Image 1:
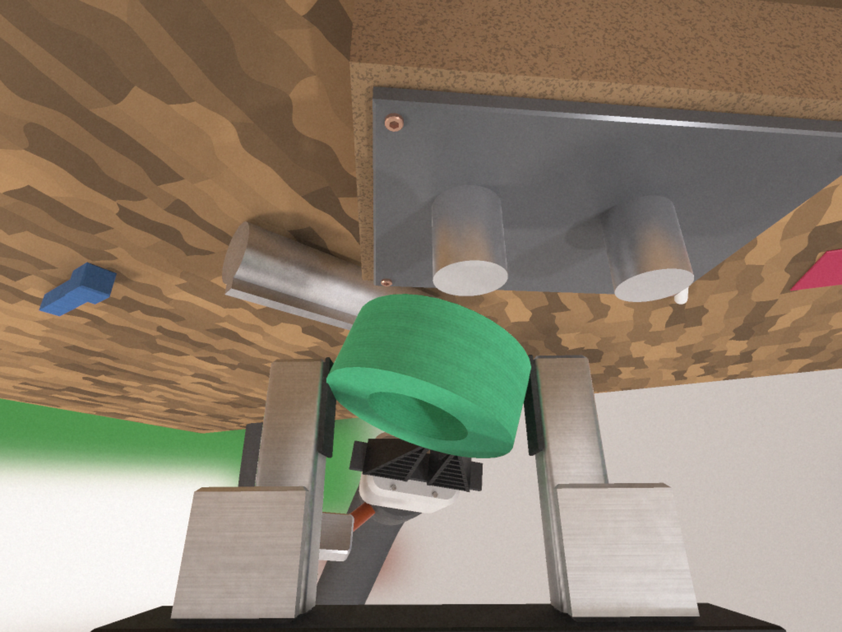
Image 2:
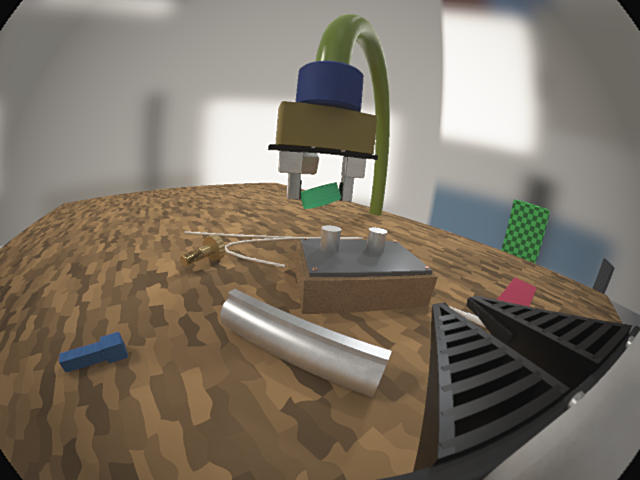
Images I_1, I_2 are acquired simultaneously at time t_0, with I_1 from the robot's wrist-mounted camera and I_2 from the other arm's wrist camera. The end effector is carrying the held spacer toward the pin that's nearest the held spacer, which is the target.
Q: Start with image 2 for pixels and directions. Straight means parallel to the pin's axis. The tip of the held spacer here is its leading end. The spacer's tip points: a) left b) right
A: b

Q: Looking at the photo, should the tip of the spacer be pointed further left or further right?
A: It should be pointed further left.

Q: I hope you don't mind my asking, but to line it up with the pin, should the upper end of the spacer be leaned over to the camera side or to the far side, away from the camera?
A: Camera side

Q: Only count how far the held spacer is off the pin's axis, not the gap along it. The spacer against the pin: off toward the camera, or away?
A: away

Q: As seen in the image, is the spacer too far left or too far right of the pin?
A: Too far left

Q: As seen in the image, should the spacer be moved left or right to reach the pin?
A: Right

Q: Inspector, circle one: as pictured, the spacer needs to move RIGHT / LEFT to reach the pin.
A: Right
